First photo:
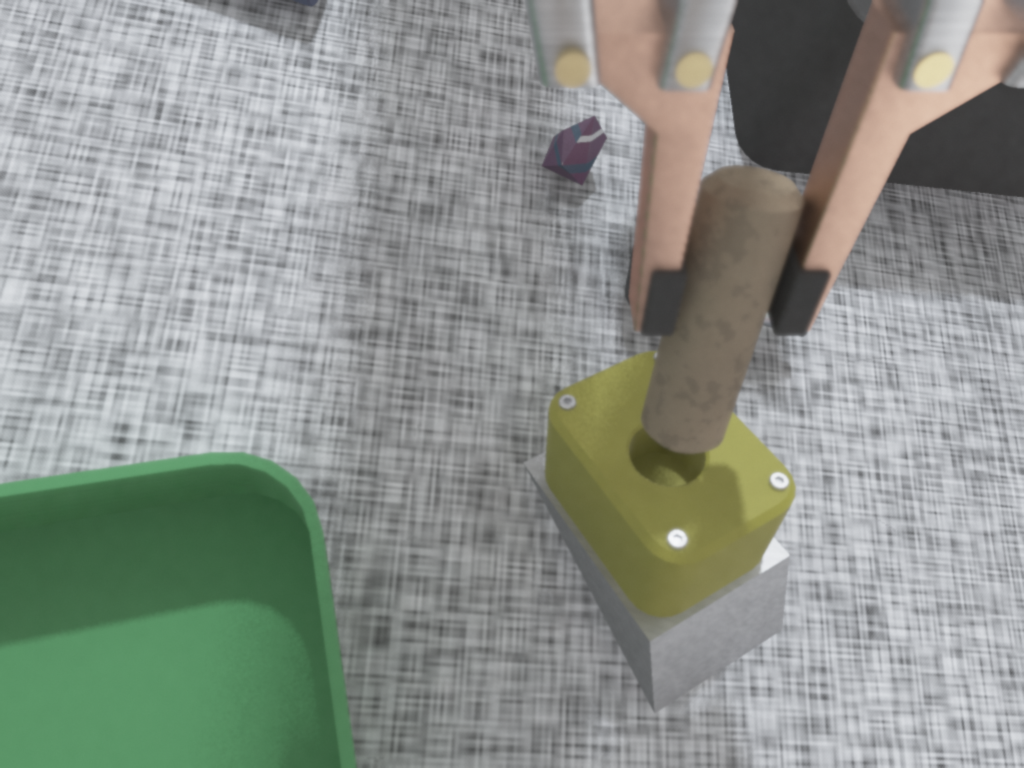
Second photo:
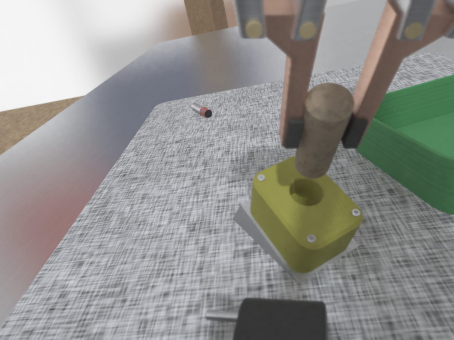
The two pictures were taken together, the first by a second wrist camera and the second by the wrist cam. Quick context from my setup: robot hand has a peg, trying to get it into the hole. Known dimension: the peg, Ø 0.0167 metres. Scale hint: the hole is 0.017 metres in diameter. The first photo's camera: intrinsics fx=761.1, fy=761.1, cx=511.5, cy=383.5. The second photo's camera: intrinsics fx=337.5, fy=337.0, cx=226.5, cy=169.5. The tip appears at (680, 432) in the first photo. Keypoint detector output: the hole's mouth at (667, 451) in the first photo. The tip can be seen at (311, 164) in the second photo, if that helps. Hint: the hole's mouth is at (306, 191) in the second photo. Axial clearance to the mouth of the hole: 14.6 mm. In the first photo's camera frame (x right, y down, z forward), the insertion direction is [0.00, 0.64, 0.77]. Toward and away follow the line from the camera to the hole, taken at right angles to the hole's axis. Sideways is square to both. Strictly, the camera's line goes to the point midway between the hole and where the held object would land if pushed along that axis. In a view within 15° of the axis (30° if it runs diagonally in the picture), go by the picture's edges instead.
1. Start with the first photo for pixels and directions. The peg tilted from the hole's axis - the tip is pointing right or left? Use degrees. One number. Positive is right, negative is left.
0

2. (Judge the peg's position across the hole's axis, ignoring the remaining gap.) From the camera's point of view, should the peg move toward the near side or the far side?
Toward the far side.

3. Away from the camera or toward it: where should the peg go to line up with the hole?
Away from it

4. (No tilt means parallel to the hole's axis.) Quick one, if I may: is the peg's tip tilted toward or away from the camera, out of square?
Toward

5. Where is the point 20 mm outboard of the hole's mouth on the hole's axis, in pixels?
(683, 394)

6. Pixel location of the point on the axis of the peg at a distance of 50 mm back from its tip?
(750, 196)

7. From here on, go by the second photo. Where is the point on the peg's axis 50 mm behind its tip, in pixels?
(329, 103)

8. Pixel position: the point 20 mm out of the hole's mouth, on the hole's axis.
(314, 165)

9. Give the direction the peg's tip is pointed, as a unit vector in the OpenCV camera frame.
[0.10, 0.42, 0.90]

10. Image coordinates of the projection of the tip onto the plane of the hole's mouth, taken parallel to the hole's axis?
(306, 182)

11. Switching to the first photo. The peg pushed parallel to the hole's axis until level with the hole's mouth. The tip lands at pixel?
(668, 472)
